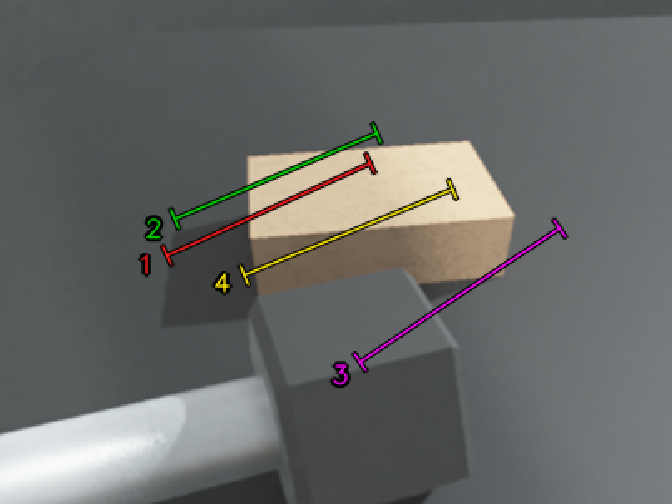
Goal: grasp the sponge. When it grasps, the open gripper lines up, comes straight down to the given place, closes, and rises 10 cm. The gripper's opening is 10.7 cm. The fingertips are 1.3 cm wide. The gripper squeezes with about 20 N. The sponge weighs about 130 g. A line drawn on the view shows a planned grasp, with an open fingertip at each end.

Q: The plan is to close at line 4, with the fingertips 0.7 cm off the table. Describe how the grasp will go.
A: A finger hits the sponge on the way in.
